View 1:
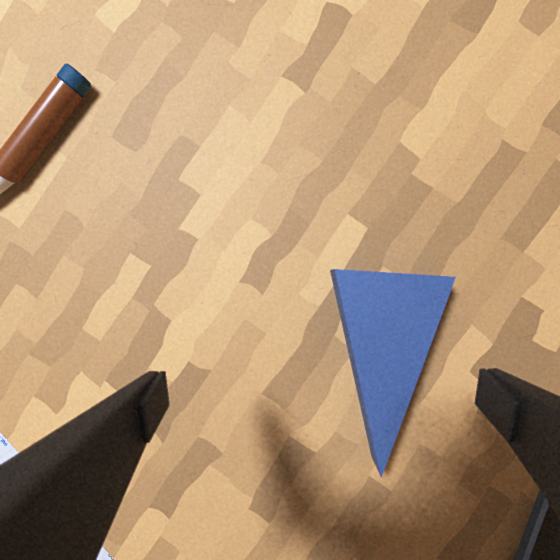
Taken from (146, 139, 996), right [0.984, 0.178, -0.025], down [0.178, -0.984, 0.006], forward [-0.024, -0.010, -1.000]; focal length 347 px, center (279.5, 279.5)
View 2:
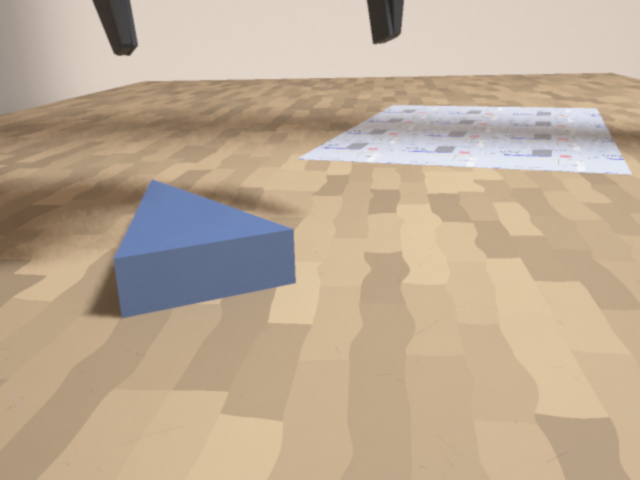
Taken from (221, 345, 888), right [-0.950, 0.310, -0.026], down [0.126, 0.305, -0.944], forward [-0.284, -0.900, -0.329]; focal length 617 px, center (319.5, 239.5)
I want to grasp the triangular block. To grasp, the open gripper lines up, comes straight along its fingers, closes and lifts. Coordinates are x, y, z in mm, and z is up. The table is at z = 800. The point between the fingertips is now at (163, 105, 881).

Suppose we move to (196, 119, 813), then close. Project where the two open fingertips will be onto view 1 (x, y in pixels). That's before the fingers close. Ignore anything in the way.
(278, 333) and (474, 331)

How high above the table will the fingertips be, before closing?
13 mm

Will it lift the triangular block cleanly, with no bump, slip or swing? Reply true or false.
true
